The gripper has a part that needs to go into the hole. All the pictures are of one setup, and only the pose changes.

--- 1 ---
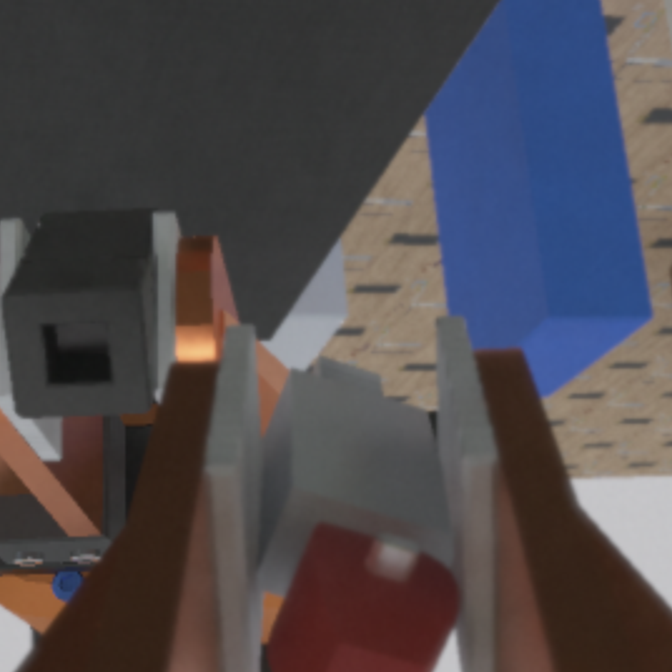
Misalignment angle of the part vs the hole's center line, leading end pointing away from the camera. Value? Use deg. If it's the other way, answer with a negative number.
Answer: -1

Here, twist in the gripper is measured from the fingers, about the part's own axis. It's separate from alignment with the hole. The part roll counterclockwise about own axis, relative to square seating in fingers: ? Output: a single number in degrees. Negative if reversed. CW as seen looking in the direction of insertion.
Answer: -23

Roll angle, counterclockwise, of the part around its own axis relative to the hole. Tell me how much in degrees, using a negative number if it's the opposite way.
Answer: -23
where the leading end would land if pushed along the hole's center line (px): [335, 340]

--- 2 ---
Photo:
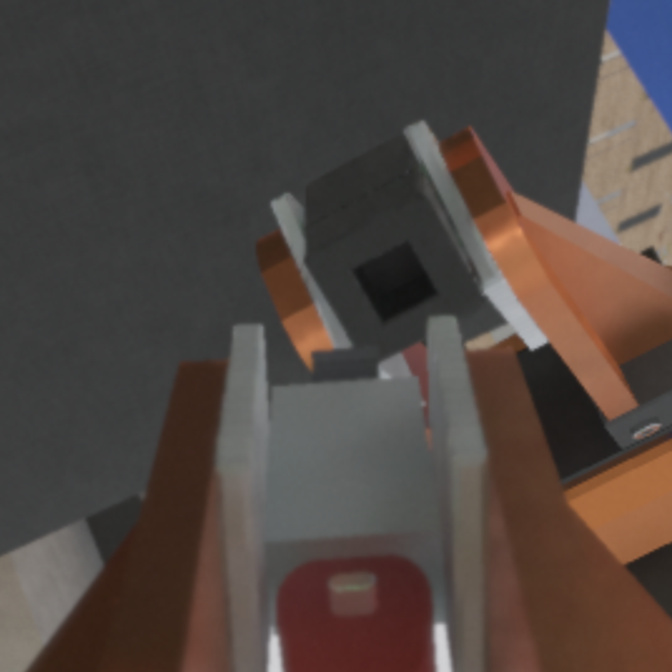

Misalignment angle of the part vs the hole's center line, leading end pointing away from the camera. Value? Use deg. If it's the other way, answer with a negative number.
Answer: -10

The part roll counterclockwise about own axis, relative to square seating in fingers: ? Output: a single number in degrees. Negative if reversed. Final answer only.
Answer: 2

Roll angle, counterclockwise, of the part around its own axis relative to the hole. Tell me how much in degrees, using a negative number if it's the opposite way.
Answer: -25
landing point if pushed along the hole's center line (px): [344, 322]

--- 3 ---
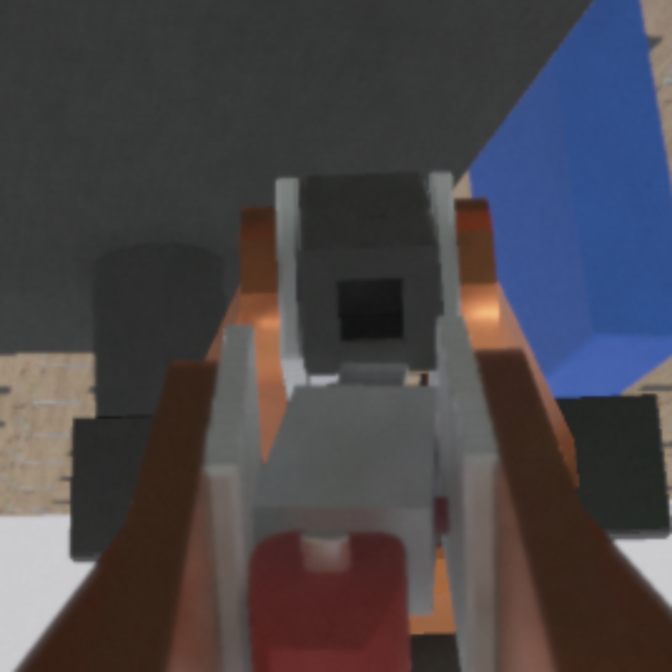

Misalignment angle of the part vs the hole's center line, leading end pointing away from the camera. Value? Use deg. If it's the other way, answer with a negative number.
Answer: -2

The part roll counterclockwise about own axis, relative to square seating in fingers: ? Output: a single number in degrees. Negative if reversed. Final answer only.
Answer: 0

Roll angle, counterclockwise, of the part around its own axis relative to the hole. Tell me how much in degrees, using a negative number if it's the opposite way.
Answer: 0
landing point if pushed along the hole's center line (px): [371, 343]

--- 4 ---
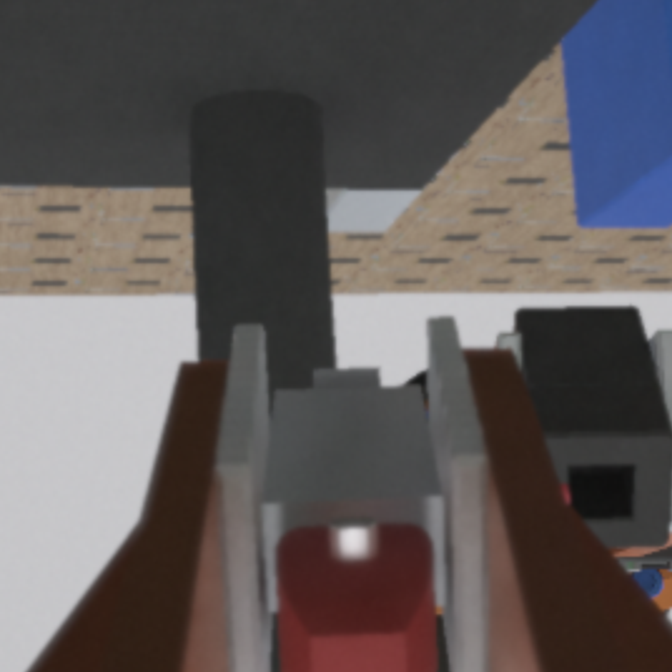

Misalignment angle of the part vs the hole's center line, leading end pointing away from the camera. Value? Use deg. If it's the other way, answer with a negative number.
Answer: 8

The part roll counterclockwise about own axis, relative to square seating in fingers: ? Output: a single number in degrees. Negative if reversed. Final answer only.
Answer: 0

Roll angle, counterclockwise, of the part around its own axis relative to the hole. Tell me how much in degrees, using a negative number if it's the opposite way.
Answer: 0
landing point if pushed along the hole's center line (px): [349, 376]
